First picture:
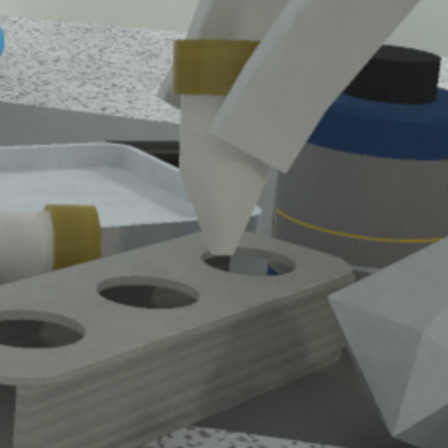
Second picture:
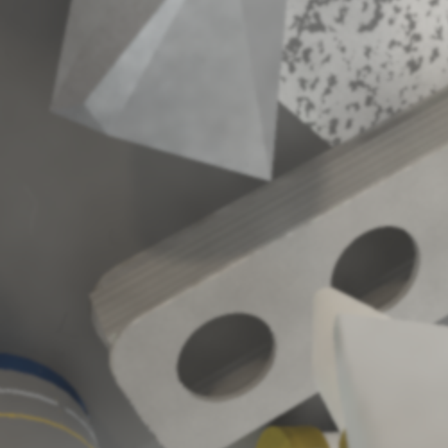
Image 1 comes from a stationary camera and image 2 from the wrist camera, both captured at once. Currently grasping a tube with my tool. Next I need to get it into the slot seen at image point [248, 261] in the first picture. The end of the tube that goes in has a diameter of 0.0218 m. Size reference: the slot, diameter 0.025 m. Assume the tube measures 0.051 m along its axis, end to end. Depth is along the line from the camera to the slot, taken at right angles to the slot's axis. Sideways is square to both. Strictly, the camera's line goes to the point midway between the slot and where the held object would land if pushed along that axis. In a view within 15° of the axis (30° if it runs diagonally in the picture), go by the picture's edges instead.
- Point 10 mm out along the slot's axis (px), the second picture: (243, 382)
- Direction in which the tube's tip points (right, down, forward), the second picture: [-0.35, -0.66, 0.66]

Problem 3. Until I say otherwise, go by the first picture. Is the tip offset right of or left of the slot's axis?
Left

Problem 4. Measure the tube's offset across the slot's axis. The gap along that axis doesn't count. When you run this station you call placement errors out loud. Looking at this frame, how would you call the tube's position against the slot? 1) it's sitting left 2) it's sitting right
1
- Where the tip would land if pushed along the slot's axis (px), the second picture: (307, 278)
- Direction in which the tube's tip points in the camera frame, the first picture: [-0.03, 0.99, 0.11]
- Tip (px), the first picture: (222, 254)
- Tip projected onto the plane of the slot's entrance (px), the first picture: (218, 288)

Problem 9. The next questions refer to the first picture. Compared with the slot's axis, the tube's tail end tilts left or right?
Left

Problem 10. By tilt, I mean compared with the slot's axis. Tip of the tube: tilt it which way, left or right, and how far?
4° to the left
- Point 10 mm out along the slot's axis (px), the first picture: (252, 224)
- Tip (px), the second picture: (324, 296)

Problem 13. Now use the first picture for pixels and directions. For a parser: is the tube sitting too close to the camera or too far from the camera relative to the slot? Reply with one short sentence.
It is too close to the camera.
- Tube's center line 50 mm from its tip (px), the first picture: (227, 46)

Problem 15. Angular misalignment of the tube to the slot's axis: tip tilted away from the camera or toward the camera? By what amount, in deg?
Toward, 11°

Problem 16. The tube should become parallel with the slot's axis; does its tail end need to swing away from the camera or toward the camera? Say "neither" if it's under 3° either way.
Toward
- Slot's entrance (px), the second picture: (228, 358)
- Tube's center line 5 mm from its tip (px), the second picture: (333, 311)
